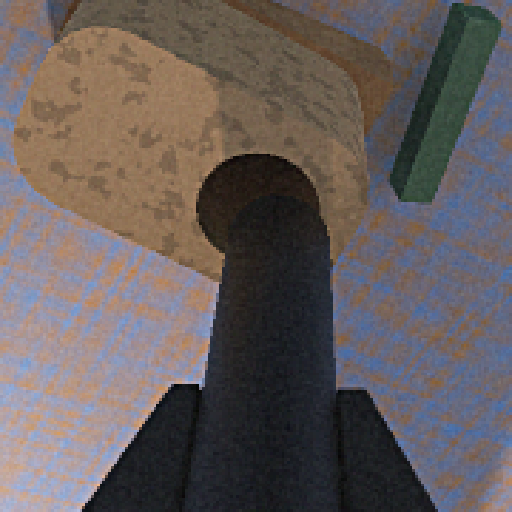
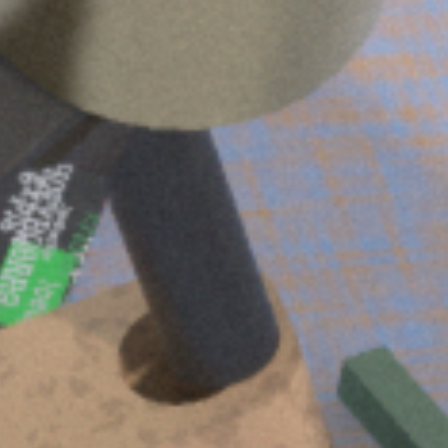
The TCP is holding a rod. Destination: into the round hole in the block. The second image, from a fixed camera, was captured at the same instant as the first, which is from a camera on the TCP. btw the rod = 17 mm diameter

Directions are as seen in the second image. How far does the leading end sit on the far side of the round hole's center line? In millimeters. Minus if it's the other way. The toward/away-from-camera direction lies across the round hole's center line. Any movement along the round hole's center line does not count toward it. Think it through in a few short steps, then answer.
The second image: leading end at (225, 349), round hole at (185, 351)
The first image: leading end at (278, 240), round hole at (258, 210)
Let g be the gap along the axis, d the offset away from the second image's camera, and s the offset to the right in the second image
s ≈ 5.8 mm
In the second image it looks -1.4 mm out along the axis: 0.66 g + 0.76 d = -1.4
In the first image it looks 4.7 mm out along the axis: 0.44 g - 0.79 d + 0.42 s = 4.7
Solving: g = 0.7 mm, d = -2.5 mm
Answer: -2.5
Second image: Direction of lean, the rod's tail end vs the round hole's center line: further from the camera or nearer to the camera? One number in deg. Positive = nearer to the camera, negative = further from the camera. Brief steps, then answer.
Leading end at (225, 349)
30 mm back along its center line: (174, 209)
If it were straight, that would be at (185, 217)
The difference has a component of 10.4 px further from the camera
At about 5.14 px/mm, that's 10.4 / 5.14 = 2.0 mm
Its tail end leans asin(2.0 / 30) = 4° that way, so its leading end points nearer to the camera
Answer: -4
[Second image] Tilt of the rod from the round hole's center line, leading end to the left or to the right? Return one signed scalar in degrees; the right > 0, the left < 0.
2
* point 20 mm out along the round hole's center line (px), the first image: (252, 268)
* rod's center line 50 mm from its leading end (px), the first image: (269, 394)
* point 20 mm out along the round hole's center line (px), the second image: (158, 264)
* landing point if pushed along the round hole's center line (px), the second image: (226, 352)
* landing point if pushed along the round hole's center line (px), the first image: (278, 238)
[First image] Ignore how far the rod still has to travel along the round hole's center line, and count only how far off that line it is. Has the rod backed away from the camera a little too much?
Yes
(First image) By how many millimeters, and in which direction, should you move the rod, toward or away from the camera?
4.9 mm toward the camera
